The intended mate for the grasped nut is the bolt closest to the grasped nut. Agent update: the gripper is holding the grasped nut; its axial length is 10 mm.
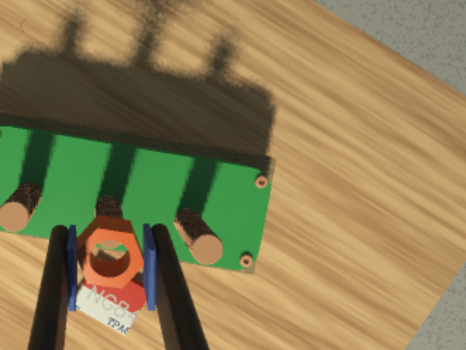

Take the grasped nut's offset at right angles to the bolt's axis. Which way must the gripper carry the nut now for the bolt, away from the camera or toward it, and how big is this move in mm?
Away from the camera, 1 mm.
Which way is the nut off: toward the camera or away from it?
Toward the camera, 1 mm.
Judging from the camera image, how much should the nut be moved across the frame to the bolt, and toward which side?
1 mm toward the right
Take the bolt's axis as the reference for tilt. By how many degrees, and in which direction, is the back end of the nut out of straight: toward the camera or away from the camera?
10°, away from the camera
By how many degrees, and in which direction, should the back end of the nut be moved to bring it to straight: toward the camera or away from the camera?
10°, toward the camera
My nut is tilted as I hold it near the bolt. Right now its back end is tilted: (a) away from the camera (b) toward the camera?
a
